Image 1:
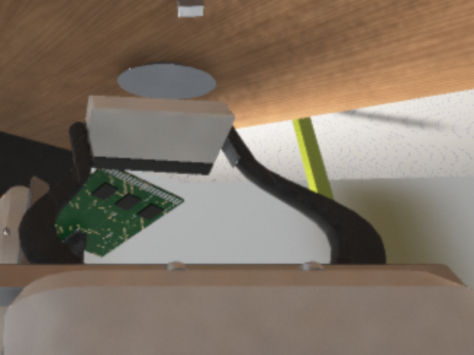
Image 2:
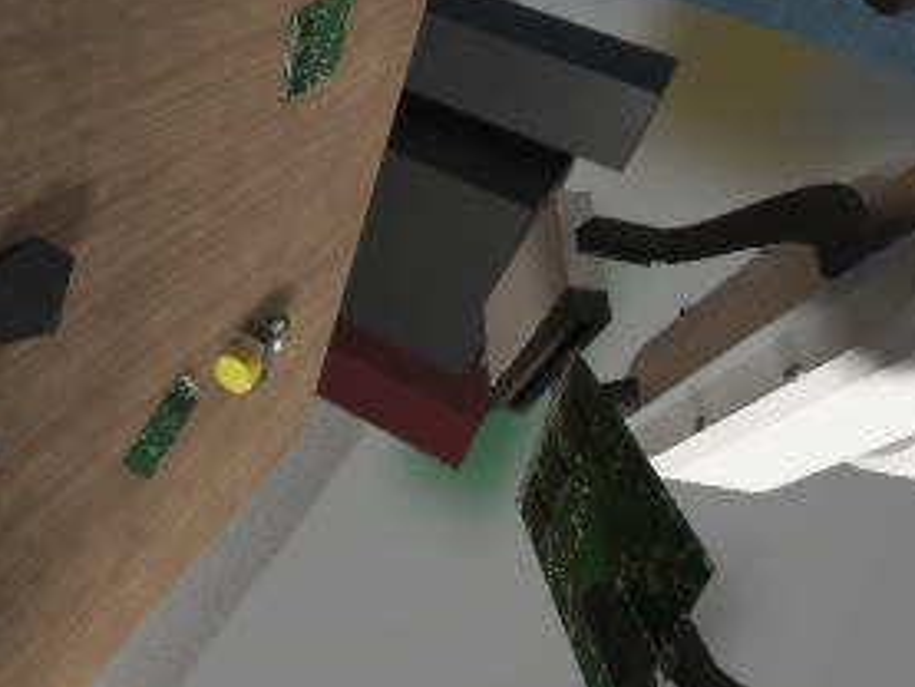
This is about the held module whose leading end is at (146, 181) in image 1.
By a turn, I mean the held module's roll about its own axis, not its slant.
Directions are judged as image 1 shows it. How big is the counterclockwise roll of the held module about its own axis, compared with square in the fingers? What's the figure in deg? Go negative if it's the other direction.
9.0
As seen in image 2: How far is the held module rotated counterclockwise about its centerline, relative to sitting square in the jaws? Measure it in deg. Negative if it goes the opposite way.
-9.0
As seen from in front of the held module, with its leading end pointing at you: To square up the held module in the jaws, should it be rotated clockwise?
yes
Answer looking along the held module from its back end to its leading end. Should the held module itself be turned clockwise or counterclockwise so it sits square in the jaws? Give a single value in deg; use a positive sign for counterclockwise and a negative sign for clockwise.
9.0
